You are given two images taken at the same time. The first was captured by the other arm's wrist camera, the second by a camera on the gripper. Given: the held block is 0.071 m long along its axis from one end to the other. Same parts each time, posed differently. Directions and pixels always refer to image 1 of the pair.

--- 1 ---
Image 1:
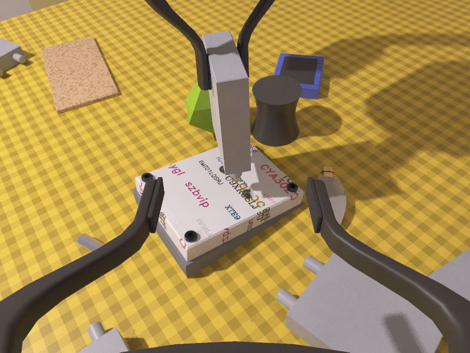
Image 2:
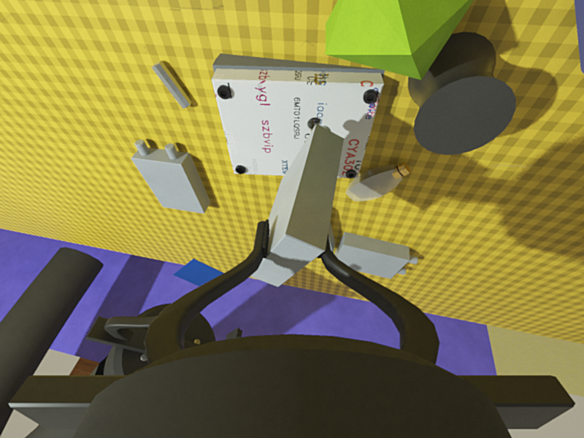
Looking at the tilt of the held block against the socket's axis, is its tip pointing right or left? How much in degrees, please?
right, 7°
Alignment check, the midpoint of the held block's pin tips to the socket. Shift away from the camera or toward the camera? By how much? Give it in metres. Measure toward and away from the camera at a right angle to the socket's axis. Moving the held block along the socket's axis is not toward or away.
toward, 0.0047 m

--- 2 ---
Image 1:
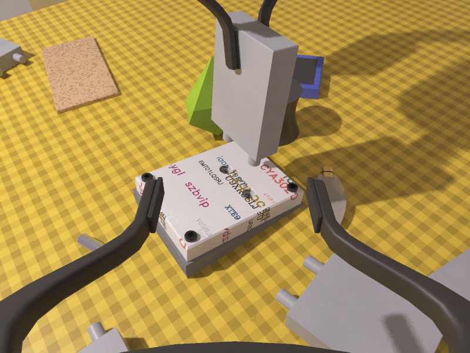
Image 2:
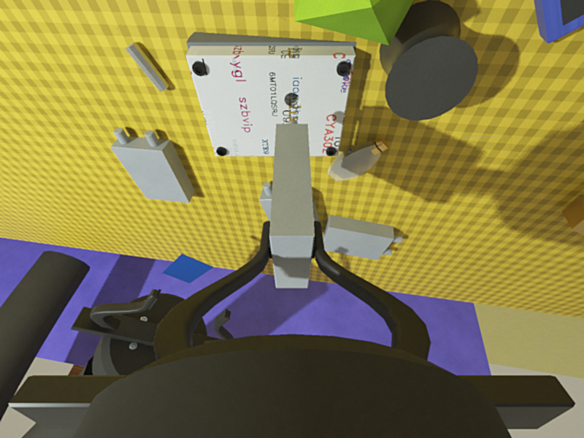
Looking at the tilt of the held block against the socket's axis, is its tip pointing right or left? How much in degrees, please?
0°
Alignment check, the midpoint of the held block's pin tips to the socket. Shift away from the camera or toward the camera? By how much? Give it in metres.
0.0000 m

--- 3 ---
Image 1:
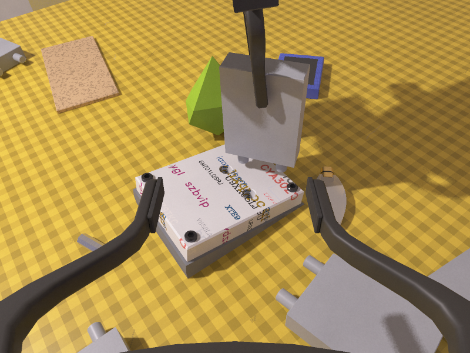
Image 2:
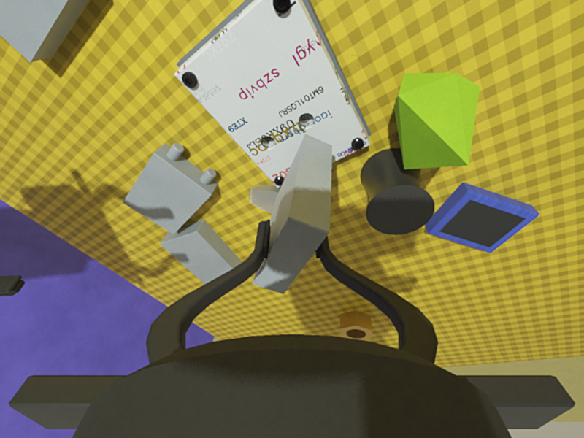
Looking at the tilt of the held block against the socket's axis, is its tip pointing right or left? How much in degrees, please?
right, 6°
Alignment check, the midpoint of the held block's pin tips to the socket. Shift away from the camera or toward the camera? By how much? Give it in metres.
toward, 0.0123 m

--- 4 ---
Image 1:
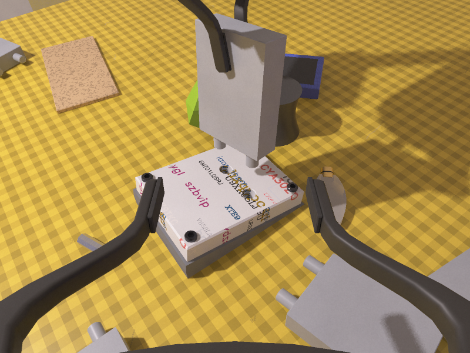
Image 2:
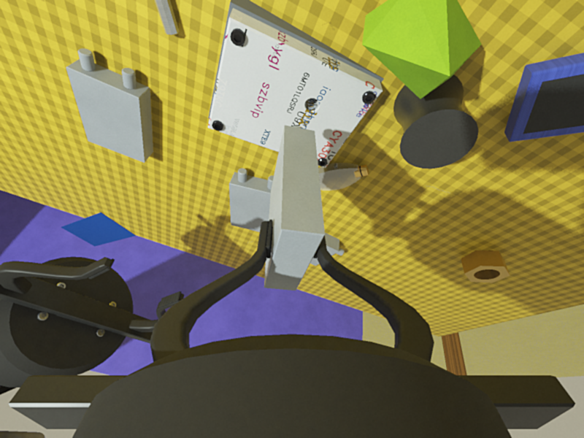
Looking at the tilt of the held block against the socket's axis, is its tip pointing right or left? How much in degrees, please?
right, 4°
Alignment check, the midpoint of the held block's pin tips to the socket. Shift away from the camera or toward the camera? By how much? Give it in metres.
away, 0.0060 m

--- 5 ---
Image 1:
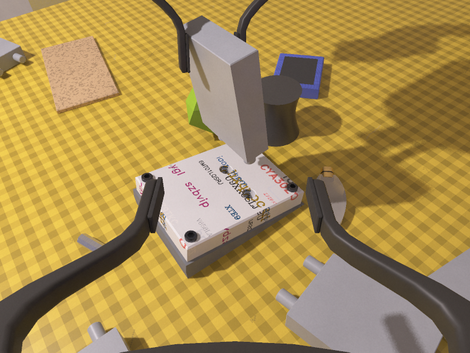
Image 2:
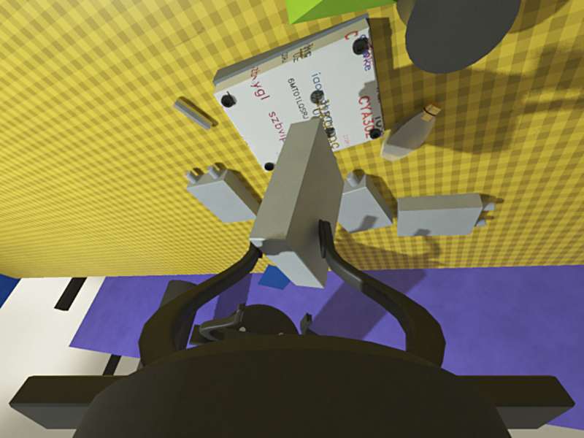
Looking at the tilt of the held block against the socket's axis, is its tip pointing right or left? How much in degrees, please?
right, 12°
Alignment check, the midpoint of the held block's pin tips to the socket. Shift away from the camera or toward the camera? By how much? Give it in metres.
toward, 0.0012 m
